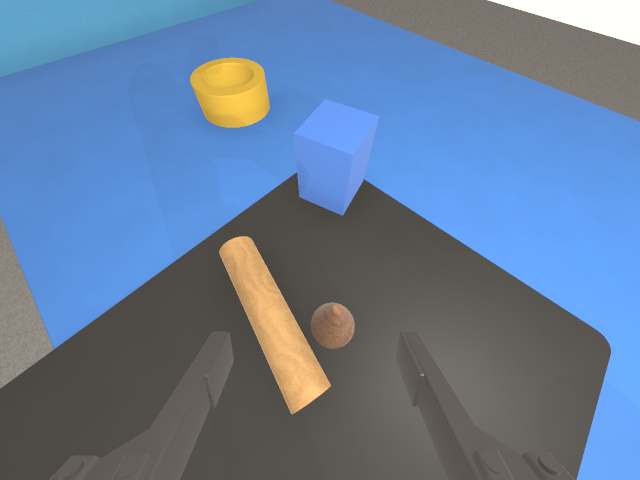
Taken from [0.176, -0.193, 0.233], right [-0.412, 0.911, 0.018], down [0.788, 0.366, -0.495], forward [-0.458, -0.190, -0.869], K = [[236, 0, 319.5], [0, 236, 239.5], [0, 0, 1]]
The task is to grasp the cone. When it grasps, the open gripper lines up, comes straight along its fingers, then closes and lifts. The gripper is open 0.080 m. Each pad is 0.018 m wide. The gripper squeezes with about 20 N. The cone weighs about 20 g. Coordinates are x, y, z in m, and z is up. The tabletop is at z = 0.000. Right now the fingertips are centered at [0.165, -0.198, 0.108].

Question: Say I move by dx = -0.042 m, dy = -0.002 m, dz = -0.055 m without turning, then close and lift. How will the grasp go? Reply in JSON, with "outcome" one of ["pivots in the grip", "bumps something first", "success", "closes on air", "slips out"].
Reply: {"outcome": "success"}

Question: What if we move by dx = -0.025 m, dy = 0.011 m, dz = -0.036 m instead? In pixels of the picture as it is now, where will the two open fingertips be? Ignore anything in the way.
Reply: [286, 321] and [407, 321]

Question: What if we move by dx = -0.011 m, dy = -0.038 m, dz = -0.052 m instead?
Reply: [219, 315] and [329, 315]

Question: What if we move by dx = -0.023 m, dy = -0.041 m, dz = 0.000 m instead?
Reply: [194, 272] and [337, 272]

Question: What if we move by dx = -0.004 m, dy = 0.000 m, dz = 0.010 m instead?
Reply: [230, 335] and [405, 335]

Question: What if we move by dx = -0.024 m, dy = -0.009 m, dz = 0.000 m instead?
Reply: [245, 293] and [393, 294]

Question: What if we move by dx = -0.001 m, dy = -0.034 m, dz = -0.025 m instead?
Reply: [198, 323] and [330, 324]

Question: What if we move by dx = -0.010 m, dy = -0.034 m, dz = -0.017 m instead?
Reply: [202, 307] and [337, 307]

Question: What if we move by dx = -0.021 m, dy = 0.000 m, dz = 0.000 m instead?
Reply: [255, 307] and [407, 307]
